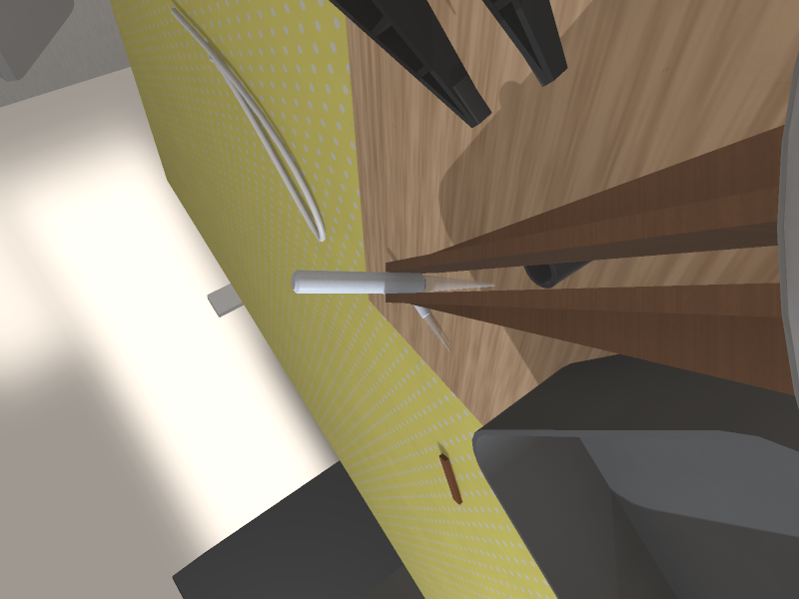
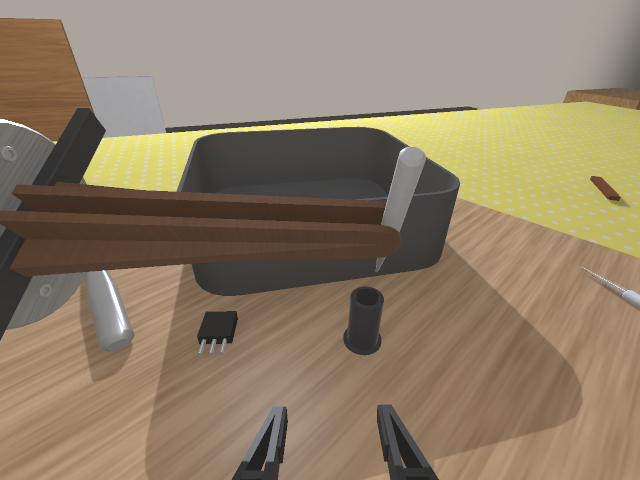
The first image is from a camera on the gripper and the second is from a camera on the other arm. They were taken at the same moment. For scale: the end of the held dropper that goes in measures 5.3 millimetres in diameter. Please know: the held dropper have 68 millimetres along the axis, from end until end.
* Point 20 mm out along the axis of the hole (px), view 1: (495, 296)
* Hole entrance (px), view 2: (367, 296)
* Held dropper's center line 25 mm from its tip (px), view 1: (428, 283)
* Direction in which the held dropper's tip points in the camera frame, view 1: [0.90, 0.00, 0.43]
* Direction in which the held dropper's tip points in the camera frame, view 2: [0.02, 0.48, 0.87]
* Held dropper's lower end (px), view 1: (494, 284)
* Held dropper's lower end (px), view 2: (376, 271)
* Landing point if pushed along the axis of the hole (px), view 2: (372, 301)

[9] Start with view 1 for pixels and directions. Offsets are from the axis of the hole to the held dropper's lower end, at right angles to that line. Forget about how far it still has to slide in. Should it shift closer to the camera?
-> Yes

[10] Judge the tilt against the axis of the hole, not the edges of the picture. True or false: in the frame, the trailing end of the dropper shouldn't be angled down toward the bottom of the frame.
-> False

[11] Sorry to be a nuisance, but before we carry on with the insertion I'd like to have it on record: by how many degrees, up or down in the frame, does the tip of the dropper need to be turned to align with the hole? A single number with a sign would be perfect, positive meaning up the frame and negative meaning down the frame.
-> +26°

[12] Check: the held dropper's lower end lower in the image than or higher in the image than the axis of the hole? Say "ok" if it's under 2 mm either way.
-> Higher
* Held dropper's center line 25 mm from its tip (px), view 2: (385, 242)

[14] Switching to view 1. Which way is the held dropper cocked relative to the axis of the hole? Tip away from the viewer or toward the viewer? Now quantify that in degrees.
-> 10° away
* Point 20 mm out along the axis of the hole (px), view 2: (371, 261)
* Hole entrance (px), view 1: (538, 269)
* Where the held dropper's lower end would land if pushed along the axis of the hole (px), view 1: (531, 261)
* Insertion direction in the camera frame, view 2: [-0.01, 0.84, 0.55]

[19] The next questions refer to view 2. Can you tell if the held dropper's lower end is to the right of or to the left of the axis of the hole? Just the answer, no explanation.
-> Right

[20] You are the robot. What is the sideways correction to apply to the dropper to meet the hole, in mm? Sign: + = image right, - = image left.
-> -2.7 mm

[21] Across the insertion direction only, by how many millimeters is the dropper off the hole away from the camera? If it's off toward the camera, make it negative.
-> -2.5 mm

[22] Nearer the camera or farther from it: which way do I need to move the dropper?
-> Farther from it.
